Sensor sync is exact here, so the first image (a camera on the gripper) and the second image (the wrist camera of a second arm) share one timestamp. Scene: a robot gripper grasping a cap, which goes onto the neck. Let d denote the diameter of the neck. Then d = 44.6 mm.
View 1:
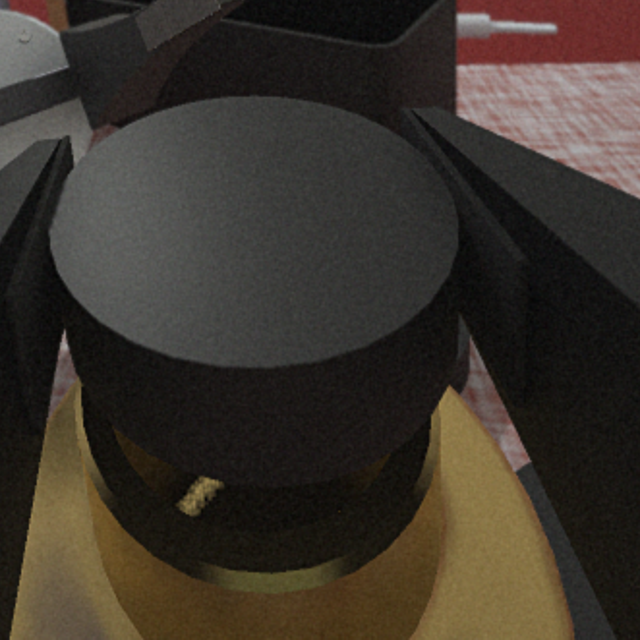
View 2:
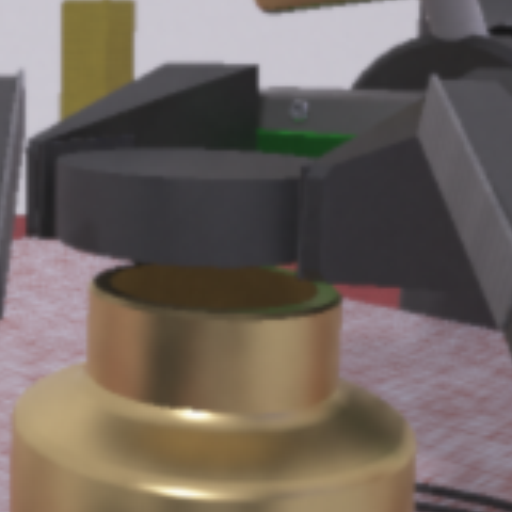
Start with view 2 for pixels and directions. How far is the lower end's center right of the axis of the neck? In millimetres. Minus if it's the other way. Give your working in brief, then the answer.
Lower end at (195, 239), neck at (213, 283)
Gap along the axis ≈ 8.3 mm
Pushed straight on, it lands at (193, 286)
Its miss has a component of 19.2 px left
Scale that way ≈ 5.73 px/mm
Offset = 19.2 / 5.73 = 3.4 mm
Answer: -3.4

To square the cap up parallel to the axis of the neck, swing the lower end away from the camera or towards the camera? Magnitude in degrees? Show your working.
If it were straight, the cap would be seen about 80° from end-on
It's seen about 80° from end-on
Its rear end leans 80 - 80 = 0°
Answer: 0°

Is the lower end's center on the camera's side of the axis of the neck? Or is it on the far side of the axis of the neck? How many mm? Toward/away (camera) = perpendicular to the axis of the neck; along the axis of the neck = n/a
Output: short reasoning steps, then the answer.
View 2: lower end at (195, 239), neck at (213, 283)
View 1: lower end at (251, 279), neck at (247, 360)
Let g be the gap along the axis, d the offset away from view 2's camera, and s the offset to the right in view 2
s ≈ -3.4 mm
In view 2 it looks 7.5 mm out along the axis: 0.98 g + 0.22 d = 7.5
In view 1 it looks 8.6 mm out along the axis: 0.67 g - 0.64 d - 0.38 s = 8.6
Solving: g = 8.3 mm, d = -2.8 mm
Answer: camera's side, 2.8 mm
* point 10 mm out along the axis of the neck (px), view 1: (241, 294)
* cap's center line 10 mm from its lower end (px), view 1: (245, 212)
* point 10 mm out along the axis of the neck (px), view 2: (215, 228)
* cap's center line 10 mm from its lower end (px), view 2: (197, 182)
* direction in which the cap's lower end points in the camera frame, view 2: [-0.02, 0.99, 0.10]
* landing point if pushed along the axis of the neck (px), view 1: (255, 331)
